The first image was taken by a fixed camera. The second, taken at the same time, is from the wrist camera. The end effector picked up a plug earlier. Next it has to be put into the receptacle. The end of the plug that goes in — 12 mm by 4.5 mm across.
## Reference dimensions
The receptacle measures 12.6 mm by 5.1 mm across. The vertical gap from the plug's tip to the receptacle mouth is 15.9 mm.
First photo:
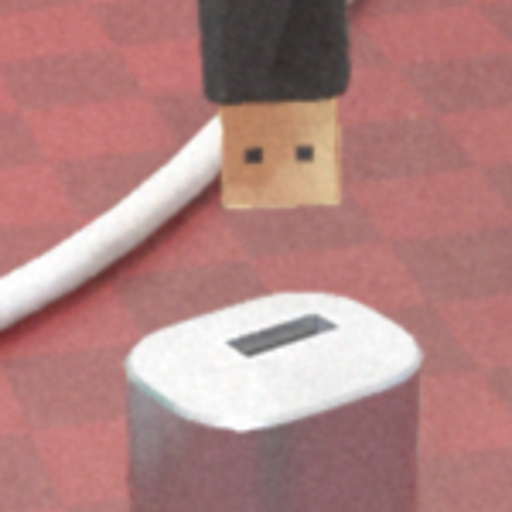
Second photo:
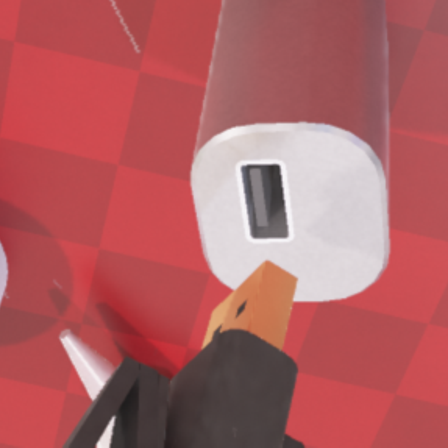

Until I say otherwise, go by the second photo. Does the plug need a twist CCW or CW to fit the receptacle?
It needs a 39° twist CCW.

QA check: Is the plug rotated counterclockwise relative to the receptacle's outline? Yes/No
No

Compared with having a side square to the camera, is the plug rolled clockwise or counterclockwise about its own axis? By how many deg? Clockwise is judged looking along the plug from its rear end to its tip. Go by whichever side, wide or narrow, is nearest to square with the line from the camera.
23° clockwise

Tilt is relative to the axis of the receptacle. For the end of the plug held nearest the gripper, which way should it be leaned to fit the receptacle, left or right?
right

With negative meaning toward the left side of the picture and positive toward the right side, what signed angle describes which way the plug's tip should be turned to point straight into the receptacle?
-6°
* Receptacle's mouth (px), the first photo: (281, 335)
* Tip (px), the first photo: (283, 199)
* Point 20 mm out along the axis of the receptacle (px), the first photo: (283, 164)
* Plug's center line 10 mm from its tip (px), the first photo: (278, 108)
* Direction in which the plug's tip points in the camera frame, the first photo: [0.10, 0.90, 0.43]
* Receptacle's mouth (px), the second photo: (265, 202)
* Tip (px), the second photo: (255, 294)
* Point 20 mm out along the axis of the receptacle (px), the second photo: (252, 320)
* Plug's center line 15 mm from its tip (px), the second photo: (228, 395)
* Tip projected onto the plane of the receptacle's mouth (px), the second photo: (265, 202)
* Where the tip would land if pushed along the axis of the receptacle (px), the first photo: (281, 335)
